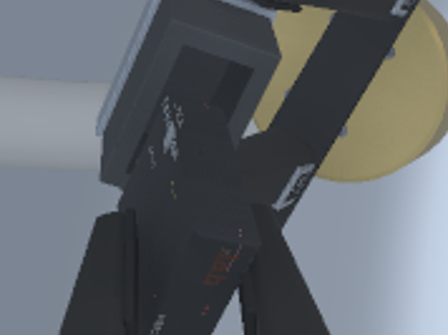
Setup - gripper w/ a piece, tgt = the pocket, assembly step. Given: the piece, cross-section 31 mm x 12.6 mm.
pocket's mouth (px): (188, 121)
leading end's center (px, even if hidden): (168, 154)
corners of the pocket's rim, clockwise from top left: (183, 44), (254, 68), (193, 194), (124, 172)
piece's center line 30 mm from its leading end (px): (187, 260)
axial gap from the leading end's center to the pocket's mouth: 7.3 mm
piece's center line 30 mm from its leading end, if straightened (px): (172, 251)
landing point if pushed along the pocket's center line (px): (167, 135)

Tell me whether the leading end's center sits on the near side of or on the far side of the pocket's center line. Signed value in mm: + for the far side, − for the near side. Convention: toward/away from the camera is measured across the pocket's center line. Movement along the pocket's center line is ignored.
3.2

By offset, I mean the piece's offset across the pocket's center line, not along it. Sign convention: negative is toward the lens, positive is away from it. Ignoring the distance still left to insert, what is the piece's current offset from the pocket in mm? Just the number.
3.2

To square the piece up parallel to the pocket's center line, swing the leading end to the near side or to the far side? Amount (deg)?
far side, 5°

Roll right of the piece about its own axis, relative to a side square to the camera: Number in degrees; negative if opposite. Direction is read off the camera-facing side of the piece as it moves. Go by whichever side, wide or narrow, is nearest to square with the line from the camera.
29

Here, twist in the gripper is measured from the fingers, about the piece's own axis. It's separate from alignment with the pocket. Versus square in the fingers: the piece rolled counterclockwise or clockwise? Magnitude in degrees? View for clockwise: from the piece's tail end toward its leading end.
clockwise, 25°

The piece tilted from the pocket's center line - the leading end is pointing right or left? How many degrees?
left, 5°

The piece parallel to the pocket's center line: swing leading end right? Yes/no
yes
